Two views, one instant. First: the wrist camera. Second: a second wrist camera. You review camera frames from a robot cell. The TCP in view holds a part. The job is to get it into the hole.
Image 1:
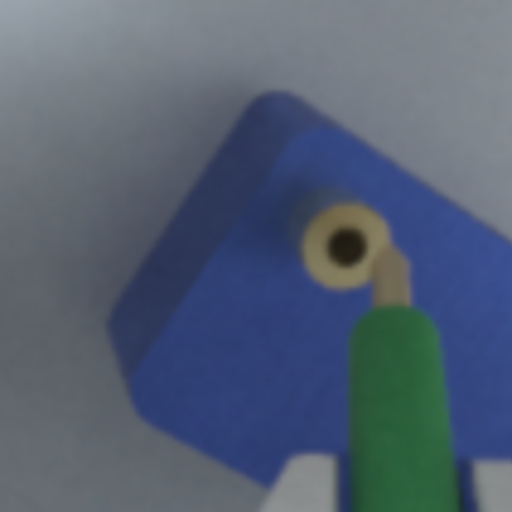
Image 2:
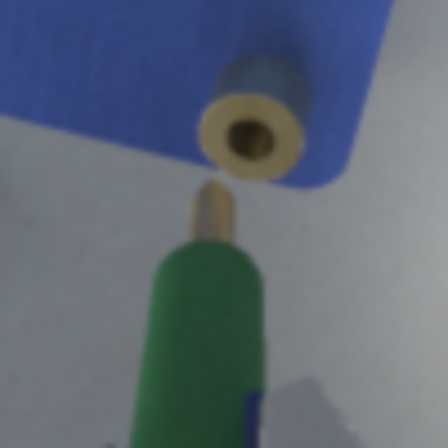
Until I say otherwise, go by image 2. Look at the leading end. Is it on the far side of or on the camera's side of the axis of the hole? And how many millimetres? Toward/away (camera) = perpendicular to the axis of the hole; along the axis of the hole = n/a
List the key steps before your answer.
Image 2: leading end at [214, 179], hole at [250, 139]
Image 1: leading end at [387, 244], hole at [347, 247]
Let g be the gap along the axis, d the offset away from image 2's camera, and s the offset to the right in image 2
s ≈ -3.0 mm
In image 2 it looks 6.5 mm out along the axis: 0.58 g + 0.82 d + 0.01 s = 6.5
In image 1 it looks 4.9 mm across the axis (right is positive): 0.99 d - 0.15 s = 4.9
Solving: g = 4.9 mm, d = 4.5 mm
Answer: 4.5 mm to the far side
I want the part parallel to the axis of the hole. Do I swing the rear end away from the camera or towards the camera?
away
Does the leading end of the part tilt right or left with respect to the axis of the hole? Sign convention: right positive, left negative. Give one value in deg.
-6
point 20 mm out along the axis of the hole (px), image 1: [382, 285]
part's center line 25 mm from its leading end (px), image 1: [392, 318]
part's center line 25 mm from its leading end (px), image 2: [210, 259]
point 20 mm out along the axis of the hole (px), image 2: [223, 229]
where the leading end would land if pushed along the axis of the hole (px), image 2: [221, 158]
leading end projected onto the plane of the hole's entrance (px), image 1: [378, 235]
